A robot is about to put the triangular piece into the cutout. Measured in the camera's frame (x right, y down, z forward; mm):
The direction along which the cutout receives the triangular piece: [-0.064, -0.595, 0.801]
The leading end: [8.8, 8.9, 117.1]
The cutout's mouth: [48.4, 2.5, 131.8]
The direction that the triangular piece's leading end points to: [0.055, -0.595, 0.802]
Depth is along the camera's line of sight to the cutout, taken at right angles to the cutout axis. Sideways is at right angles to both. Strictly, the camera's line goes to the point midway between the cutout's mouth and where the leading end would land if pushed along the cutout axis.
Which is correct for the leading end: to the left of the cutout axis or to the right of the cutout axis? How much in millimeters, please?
Left, 35.6 mm
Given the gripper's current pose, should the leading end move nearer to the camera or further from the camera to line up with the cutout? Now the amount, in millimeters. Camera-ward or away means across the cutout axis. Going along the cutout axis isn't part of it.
Further, 19.7 mm
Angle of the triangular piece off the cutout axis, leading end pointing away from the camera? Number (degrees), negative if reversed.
3
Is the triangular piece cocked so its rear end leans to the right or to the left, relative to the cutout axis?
Left
